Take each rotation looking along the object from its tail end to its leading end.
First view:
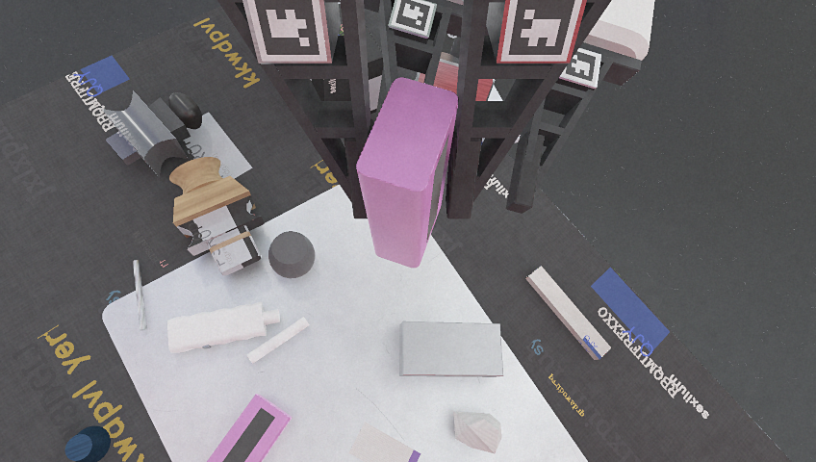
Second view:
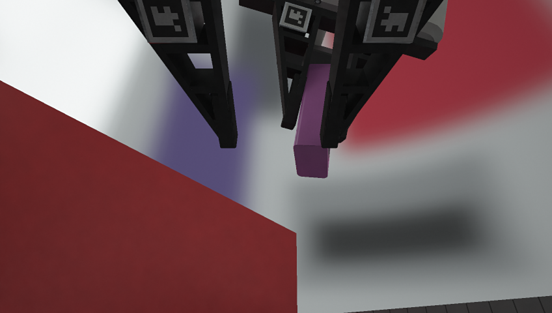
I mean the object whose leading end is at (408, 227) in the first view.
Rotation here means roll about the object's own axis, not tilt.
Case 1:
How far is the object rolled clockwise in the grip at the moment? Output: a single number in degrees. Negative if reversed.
+19
